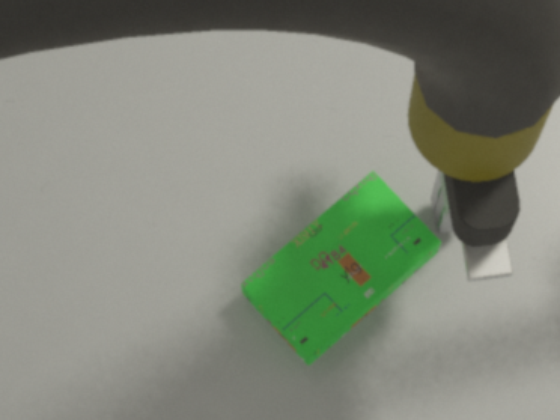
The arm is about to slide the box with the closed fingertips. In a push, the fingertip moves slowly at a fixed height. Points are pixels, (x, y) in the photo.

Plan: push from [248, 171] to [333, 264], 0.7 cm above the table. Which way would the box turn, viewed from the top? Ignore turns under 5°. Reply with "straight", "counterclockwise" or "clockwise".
straight
